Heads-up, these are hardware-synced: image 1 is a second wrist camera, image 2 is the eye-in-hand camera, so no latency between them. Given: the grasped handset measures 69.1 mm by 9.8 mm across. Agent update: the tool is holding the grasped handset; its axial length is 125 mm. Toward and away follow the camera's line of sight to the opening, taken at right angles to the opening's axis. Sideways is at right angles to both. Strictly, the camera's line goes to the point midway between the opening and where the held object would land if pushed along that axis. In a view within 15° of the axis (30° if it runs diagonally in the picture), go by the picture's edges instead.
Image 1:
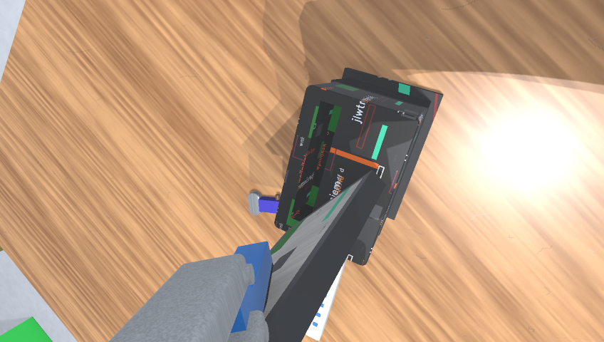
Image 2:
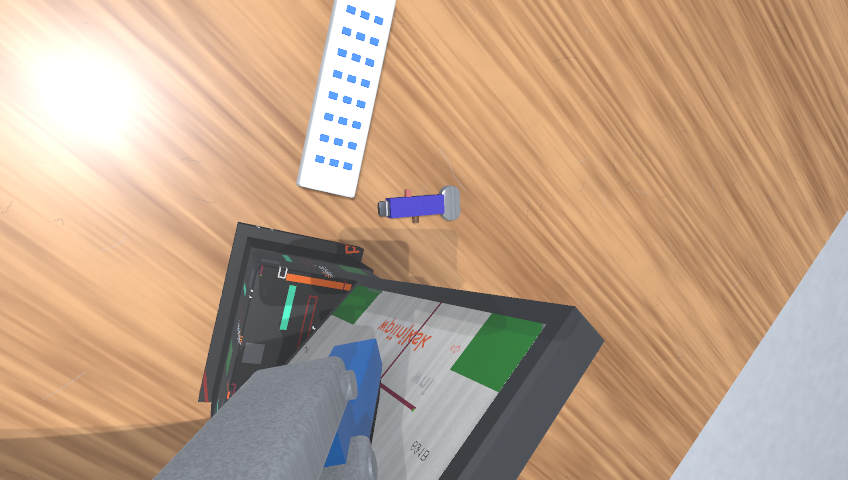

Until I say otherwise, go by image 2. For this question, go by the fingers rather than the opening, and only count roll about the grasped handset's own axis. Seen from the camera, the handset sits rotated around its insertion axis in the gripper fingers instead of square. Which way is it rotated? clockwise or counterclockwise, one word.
counterclockwise
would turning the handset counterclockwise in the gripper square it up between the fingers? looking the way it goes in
no
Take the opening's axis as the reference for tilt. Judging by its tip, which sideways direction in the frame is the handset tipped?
Left
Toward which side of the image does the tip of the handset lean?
Left
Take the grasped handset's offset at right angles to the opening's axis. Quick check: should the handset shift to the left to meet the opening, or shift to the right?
It should shift to the right.
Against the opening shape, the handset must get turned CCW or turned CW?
CCW
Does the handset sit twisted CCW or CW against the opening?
It sits twisted 32° CW.
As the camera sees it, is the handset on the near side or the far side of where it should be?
the near side
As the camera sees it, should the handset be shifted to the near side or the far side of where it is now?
the far side
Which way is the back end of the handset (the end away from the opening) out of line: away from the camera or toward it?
Toward it
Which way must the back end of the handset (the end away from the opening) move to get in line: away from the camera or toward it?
Away from the camera
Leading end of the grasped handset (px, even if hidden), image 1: x=331, y=209
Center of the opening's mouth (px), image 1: x=314, y=166
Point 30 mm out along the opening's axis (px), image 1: x=291, y=183
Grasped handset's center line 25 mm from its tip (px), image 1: x=313, y=234
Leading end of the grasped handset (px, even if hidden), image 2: x=312, y=348
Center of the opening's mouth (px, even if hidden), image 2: x=341, y=389
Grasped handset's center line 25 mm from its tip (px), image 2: x=328, y=362
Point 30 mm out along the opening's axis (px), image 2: x=360, y=423
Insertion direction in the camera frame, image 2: [-0.38, -0.12, 0.92]
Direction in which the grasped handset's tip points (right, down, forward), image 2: [-0.43, 0.02, 0.90]
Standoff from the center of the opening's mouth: 5.0 mm
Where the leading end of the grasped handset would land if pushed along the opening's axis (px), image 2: x=310, y=344
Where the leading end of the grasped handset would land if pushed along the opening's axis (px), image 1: x=334, y=205
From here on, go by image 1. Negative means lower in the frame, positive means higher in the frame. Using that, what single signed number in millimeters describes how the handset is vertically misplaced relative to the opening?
-21.2 mm
